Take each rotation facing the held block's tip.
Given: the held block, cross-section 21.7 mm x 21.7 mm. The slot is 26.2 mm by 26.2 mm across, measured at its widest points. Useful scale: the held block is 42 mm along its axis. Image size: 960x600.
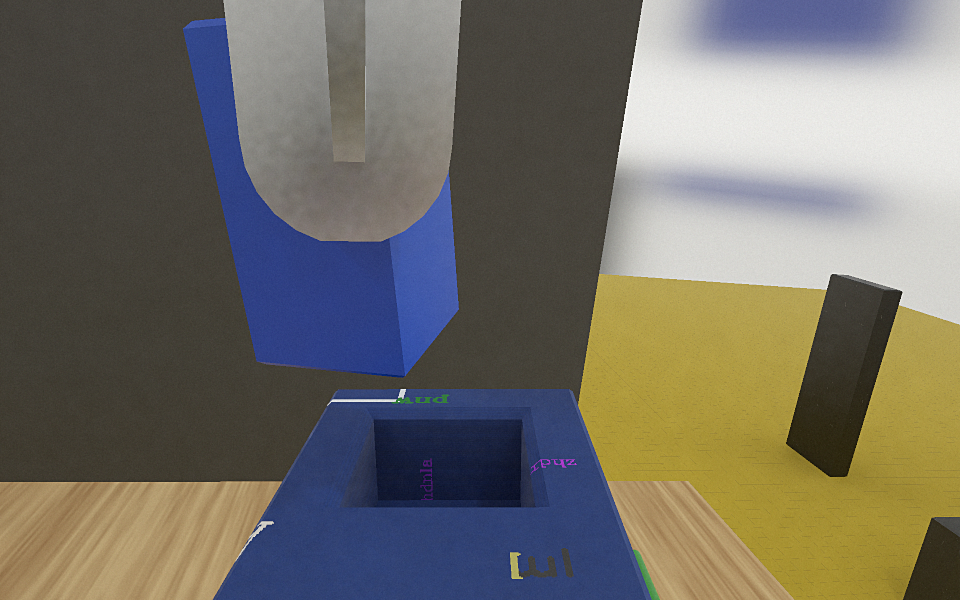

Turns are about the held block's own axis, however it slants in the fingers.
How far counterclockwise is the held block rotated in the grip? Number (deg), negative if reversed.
26
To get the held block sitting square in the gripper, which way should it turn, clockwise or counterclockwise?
clockwise
